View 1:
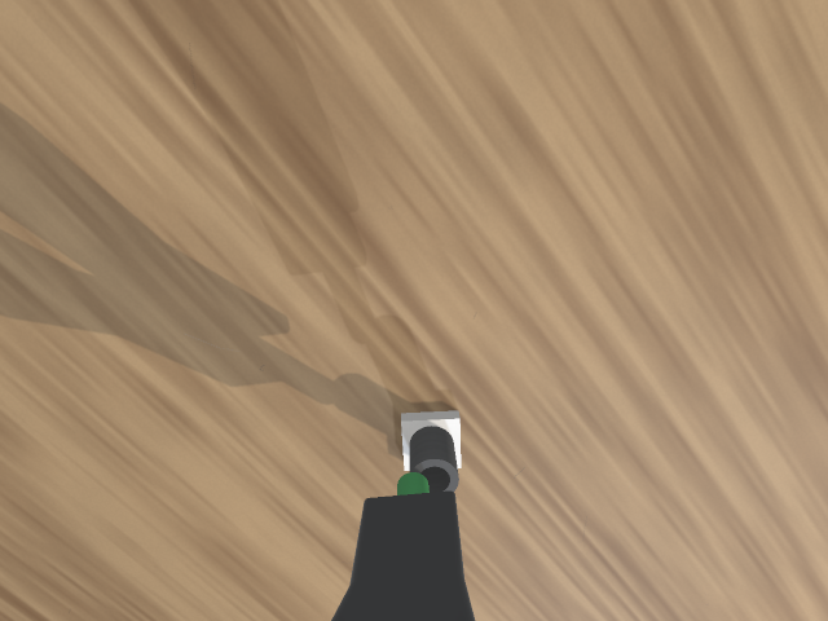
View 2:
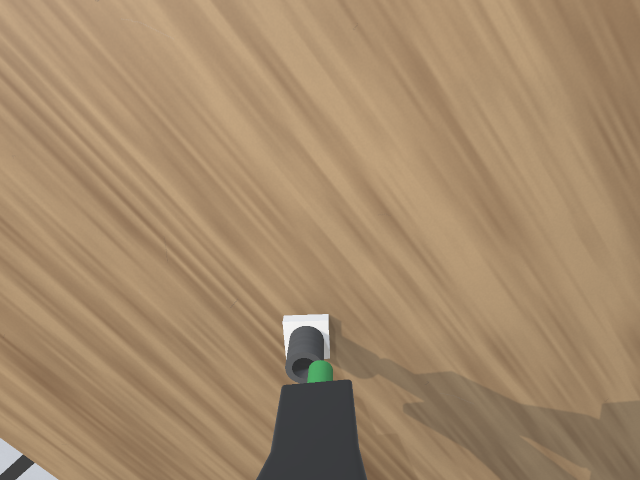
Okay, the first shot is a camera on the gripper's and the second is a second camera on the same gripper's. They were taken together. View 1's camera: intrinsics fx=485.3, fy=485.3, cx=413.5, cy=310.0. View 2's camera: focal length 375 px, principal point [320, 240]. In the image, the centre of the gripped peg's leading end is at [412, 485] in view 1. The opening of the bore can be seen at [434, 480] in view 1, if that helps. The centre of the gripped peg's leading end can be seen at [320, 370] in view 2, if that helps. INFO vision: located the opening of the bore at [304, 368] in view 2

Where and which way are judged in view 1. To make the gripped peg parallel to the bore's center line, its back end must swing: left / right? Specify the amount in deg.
left, 2 deg
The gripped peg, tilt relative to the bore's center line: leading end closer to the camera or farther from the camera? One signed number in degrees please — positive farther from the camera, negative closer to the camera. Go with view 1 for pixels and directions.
2
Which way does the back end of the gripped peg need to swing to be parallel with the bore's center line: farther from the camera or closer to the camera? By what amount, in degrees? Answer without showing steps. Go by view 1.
farther, 2 deg
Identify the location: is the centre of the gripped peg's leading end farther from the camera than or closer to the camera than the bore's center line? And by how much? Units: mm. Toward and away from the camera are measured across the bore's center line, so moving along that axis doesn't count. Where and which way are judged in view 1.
0 mm
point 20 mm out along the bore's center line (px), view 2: [300, 412]
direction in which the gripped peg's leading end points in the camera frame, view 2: [0.05, -0.38, 0.93]
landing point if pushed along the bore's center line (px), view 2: [320, 367]
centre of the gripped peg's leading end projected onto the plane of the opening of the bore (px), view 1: [412, 482]
